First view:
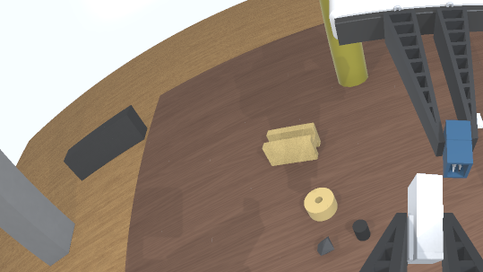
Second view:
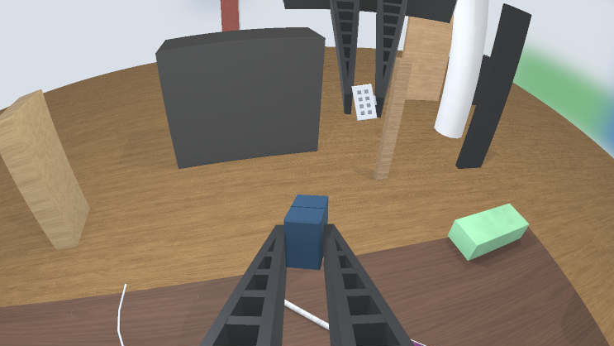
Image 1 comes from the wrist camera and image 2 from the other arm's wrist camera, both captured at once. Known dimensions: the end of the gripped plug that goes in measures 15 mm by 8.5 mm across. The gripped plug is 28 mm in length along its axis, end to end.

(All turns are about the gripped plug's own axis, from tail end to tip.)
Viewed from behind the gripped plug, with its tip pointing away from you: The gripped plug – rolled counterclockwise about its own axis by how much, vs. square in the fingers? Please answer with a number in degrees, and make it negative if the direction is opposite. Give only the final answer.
-14
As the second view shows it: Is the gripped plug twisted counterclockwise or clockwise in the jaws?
Counterclockwise
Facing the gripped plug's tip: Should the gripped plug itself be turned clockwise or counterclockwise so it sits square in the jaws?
Clockwise
